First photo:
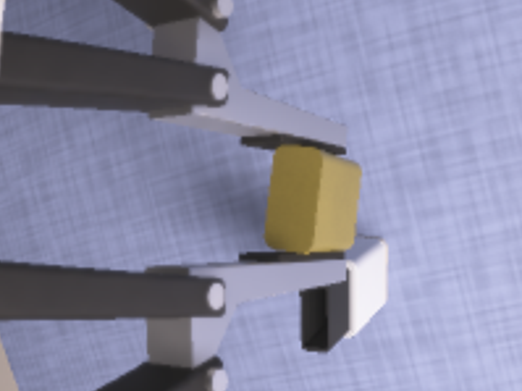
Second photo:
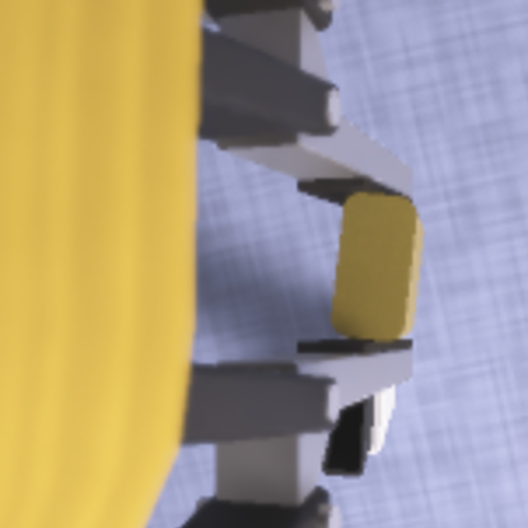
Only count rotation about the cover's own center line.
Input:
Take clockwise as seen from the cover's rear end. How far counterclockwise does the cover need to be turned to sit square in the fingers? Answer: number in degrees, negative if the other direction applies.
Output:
+6

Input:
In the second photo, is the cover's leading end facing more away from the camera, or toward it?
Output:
away
